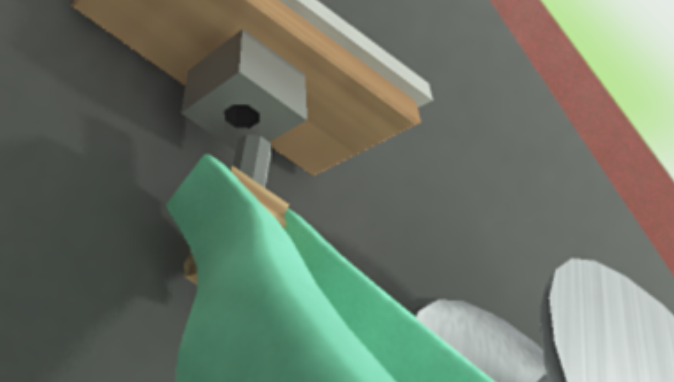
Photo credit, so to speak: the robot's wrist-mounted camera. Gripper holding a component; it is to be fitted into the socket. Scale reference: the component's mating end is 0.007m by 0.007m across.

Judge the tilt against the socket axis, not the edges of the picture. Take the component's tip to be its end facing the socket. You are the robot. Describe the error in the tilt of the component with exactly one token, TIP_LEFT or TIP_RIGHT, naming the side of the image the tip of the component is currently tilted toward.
TIP_RIGHT
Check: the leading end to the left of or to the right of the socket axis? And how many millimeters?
3 mm right
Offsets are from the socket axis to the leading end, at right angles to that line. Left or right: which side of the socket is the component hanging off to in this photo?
right
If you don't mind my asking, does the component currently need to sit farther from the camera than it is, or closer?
closer
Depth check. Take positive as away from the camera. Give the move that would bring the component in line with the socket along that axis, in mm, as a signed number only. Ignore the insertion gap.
-3
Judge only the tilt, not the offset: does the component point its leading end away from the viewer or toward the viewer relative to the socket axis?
toward
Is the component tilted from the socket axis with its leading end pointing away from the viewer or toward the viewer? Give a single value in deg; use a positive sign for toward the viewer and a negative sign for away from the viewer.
7
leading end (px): (254, 144)
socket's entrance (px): (241, 116)
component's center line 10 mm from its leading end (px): (247, 180)
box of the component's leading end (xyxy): [238, 134, 271, 153]
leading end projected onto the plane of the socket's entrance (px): (255, 126)
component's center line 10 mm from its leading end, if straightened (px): (253, 178)
